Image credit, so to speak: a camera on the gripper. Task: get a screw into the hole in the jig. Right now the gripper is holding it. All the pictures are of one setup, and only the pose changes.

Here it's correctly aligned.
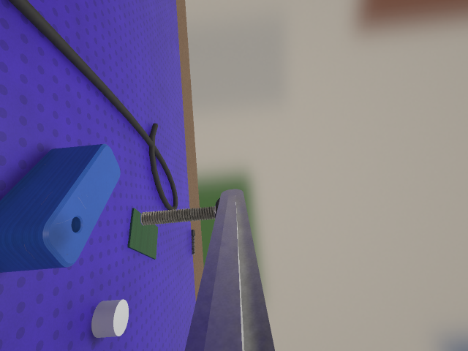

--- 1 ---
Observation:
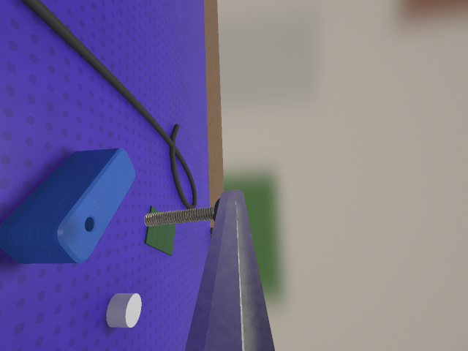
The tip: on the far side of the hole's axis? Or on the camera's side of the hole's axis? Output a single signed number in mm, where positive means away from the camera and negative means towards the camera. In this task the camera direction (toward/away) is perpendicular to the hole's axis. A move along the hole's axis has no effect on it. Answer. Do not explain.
-2.0

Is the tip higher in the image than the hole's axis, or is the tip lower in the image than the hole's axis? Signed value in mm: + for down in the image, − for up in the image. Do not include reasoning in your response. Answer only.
-1.1

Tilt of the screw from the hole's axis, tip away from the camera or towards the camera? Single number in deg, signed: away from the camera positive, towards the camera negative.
2.1

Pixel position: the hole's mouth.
(90, 224)

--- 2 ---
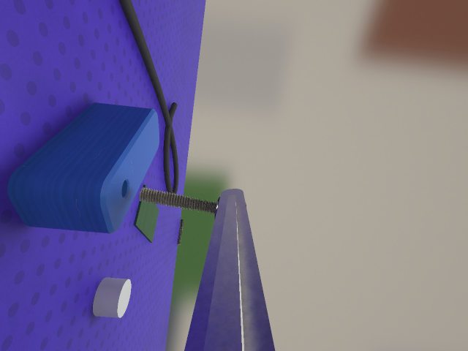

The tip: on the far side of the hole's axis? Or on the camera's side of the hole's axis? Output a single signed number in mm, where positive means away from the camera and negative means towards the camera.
6.6

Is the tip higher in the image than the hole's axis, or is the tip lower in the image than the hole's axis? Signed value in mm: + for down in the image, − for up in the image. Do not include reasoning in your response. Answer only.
1.5

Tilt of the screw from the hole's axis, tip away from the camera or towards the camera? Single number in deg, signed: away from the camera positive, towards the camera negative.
-2.6

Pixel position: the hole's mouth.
(125, 188)

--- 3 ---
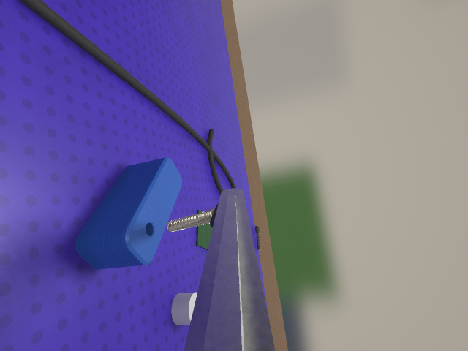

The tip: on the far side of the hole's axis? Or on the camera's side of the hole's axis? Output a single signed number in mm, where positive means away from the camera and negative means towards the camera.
3.5

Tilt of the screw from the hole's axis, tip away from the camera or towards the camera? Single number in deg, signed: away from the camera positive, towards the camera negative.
21.4

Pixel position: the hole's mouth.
(150, 229)

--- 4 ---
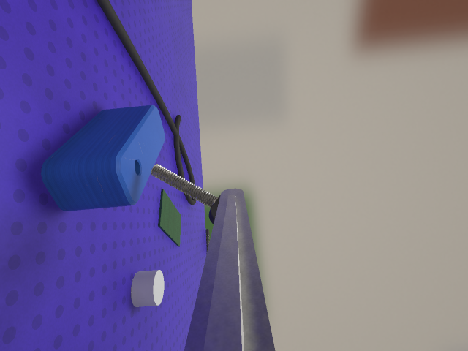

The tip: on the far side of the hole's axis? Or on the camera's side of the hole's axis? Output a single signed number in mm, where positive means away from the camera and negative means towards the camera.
1.9

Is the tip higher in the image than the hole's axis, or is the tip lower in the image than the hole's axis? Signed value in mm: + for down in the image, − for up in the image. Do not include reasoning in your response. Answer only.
1.4

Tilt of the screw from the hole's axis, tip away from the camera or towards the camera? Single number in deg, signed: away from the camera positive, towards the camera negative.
10.7

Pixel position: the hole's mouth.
(138, 167)

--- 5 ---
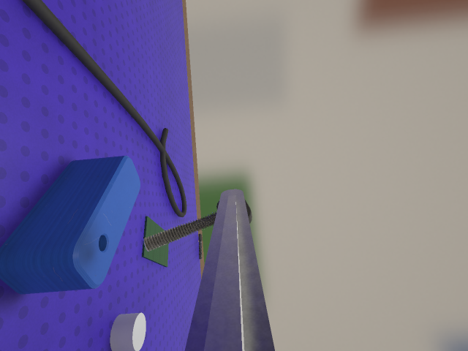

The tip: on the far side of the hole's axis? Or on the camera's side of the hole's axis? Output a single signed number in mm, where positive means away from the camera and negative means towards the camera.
-3.4

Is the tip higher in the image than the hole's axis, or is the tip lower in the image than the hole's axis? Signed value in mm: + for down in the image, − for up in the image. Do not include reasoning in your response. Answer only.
2.2

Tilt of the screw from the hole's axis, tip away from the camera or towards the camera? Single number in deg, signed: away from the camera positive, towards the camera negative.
-8.2

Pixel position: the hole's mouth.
(103, 242)

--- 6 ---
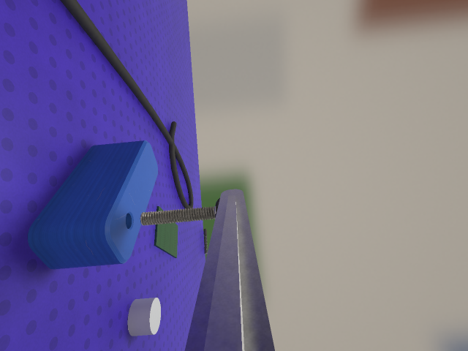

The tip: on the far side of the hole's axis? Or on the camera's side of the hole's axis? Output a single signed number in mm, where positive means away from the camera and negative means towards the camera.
-0.1

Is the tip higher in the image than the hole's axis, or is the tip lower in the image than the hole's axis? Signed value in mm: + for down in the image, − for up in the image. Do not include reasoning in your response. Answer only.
-0.3

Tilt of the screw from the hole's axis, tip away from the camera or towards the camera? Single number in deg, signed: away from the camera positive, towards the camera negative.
-0.5

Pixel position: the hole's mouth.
(129, 220)
